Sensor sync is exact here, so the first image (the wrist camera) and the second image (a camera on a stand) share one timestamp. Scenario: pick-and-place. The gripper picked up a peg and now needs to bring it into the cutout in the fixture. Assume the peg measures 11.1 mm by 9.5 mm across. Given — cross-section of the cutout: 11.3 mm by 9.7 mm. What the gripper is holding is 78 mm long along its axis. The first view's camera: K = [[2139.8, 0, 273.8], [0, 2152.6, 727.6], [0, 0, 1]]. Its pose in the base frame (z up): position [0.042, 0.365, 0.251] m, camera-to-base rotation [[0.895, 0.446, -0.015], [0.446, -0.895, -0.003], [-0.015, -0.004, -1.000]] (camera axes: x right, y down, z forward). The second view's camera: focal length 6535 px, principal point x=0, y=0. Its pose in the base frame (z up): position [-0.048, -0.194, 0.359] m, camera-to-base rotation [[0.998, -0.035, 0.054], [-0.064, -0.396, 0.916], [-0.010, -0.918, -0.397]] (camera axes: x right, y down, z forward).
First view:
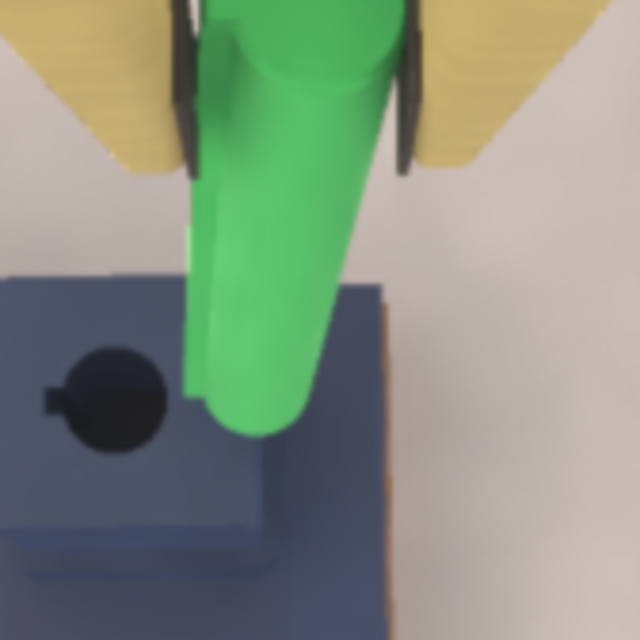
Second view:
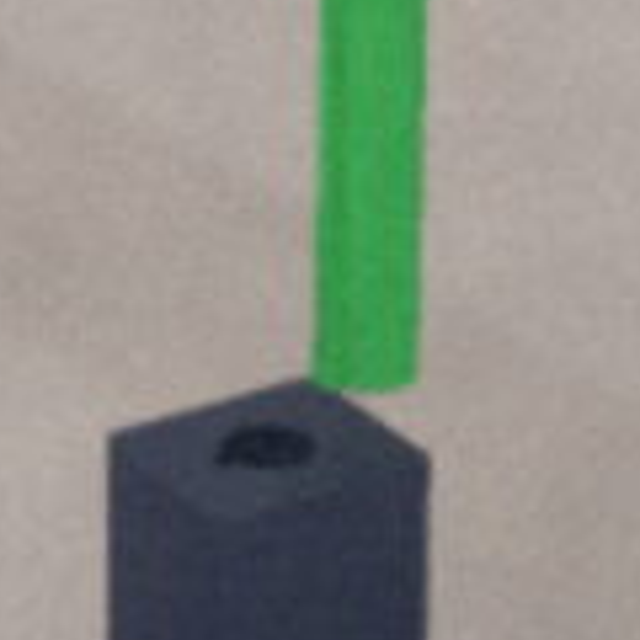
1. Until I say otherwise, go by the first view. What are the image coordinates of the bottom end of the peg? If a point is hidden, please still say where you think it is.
x=255, y=382

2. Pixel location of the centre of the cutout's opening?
x=114, y=400

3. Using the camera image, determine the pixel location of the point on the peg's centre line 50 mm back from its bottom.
x=289, y=187

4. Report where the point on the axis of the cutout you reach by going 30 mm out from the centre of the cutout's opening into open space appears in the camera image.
x=78, y=338

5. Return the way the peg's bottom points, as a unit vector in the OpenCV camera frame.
[-0.05, 0.09, 0.99]

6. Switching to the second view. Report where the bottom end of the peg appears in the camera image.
x=371, y=378

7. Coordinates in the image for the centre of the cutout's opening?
x=268, y=447

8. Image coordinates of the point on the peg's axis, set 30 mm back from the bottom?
x=377, y=94

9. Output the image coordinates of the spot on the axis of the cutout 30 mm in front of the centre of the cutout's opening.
x=270, y=174

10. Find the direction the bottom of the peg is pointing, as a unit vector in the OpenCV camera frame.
[0.00, 0.96, 0.29]

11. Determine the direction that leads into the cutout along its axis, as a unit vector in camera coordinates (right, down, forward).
[0.01, 0.92, 0.40]

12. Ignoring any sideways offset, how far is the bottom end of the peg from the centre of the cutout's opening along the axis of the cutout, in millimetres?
3.9 mm

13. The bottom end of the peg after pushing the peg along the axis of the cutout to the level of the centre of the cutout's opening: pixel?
x=370, y=413

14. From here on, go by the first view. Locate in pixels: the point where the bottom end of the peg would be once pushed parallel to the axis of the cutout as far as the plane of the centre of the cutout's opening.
x=256, y=390

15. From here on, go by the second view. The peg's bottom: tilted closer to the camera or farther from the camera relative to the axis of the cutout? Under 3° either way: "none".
Closer

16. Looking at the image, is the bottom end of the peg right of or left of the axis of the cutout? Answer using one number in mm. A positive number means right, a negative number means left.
10.2

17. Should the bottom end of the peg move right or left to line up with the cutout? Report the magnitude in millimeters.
Left, 10.2 mm

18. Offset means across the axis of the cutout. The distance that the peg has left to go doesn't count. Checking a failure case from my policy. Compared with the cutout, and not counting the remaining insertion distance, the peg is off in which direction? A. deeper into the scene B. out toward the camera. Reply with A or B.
A

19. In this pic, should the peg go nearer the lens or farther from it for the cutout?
Nearer

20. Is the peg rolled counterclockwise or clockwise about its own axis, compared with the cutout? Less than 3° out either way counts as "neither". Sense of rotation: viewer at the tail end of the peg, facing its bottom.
neither

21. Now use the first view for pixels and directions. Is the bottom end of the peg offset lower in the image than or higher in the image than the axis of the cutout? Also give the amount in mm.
Higher, 0.9 mm
